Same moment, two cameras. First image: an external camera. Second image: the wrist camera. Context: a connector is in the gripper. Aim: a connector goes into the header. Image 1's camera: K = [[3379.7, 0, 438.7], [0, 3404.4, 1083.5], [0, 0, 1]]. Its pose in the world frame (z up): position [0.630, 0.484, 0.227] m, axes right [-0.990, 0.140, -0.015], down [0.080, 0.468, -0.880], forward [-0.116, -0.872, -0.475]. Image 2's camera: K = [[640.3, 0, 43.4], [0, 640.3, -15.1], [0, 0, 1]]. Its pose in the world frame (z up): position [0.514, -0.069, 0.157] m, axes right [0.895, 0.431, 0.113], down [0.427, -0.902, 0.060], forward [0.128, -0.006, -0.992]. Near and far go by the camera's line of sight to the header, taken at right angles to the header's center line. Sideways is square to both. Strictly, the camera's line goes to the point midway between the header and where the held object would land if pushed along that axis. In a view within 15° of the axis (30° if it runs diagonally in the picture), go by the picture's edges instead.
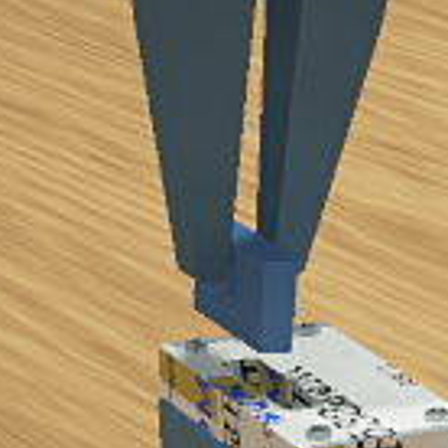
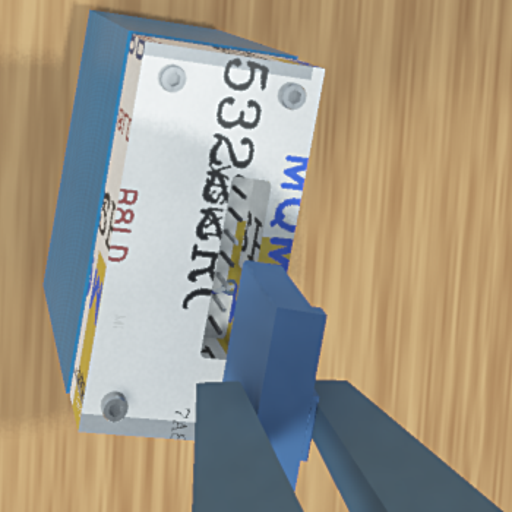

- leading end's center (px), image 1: (241, 330)
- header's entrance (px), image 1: (271, 383)
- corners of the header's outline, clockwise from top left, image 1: (218, 362), (256, 356), (326, 405), (286, 411)
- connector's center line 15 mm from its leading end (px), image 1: (247, 245)
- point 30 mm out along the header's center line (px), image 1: (264, 212)
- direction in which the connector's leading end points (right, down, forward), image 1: [-0.10, 0.90, 0.43]
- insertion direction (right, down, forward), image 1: [0.02, 0.88, 0.47]
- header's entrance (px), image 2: (235, 269)
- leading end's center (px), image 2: (246, 355)
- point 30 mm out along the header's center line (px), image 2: (329, 384)
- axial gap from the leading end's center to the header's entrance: 6.8 mm
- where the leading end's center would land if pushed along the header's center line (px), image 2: (230, 331)
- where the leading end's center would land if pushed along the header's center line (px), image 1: (242, 367)
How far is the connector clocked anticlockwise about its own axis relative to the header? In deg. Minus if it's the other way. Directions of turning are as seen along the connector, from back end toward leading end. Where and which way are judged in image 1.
0
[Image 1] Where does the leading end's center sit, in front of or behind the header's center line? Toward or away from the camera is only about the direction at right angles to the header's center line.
behind
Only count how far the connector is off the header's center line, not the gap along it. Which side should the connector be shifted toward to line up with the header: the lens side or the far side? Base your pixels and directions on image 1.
the lens side
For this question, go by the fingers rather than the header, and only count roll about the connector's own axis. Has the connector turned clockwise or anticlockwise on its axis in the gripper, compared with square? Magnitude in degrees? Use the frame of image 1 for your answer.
clockwise, 11 deg
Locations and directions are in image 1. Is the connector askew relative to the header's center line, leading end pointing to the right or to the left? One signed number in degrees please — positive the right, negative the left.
-7
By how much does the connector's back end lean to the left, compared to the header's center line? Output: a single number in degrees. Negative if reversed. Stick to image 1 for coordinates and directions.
-7
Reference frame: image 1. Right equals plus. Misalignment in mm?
-5.0 mm
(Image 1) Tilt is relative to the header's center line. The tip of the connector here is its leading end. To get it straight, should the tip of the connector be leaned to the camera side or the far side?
Lean it 3° to the far side.
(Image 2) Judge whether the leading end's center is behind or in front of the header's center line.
behind
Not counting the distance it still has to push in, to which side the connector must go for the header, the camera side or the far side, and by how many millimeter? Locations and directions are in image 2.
To the camera side, 8.6 mm.
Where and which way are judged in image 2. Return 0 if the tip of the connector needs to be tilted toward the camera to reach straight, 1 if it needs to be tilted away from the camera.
0
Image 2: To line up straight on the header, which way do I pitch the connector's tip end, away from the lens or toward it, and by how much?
Toward the lens, 5°
